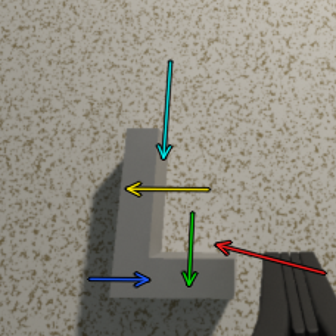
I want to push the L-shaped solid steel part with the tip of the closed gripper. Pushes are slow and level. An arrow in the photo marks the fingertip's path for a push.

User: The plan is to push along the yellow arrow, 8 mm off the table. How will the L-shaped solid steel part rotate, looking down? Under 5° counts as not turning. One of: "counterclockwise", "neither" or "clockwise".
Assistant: counterclockwise
